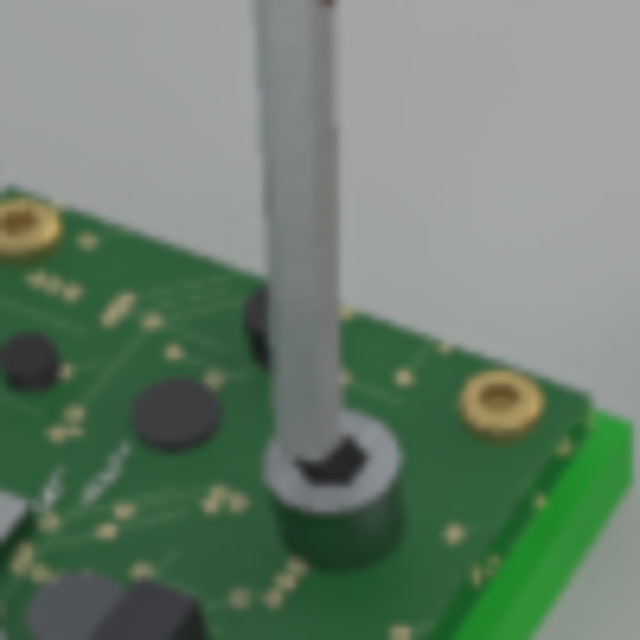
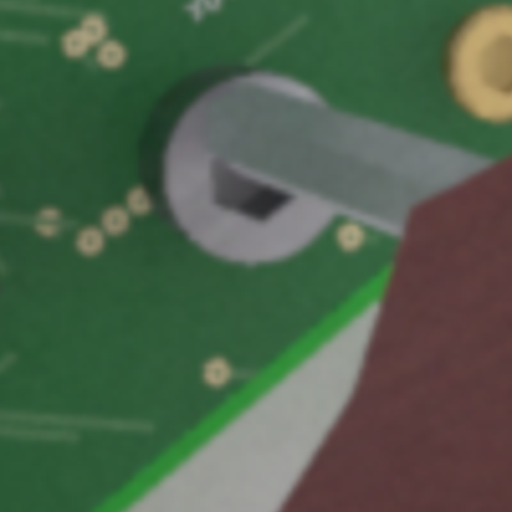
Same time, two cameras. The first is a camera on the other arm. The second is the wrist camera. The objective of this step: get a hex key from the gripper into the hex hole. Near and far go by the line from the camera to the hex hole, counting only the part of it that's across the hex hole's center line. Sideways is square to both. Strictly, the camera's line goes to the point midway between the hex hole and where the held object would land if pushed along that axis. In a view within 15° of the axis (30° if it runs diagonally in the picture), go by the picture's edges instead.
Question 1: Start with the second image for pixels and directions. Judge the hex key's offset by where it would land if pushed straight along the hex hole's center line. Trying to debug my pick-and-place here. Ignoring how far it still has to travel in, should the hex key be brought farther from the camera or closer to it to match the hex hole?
Farther
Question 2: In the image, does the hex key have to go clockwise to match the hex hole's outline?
No.
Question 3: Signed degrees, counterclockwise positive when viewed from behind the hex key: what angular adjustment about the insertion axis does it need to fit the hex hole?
+8
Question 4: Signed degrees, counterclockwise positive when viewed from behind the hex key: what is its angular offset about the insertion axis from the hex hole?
-8
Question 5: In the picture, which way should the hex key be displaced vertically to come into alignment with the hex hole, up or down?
Down
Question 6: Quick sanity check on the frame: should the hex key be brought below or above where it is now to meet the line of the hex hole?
Below
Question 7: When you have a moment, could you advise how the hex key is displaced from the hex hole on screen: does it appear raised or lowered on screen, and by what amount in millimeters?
Raised, 2 mm
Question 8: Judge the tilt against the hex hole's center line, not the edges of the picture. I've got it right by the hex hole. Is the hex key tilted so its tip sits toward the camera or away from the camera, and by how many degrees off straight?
Tip toward the camera, 6°
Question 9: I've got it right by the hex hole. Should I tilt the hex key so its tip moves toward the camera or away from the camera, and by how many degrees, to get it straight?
Tip away from the camera, 6°
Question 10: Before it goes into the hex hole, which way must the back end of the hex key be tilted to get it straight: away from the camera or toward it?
The back end must be tilted 6° toward the camera.
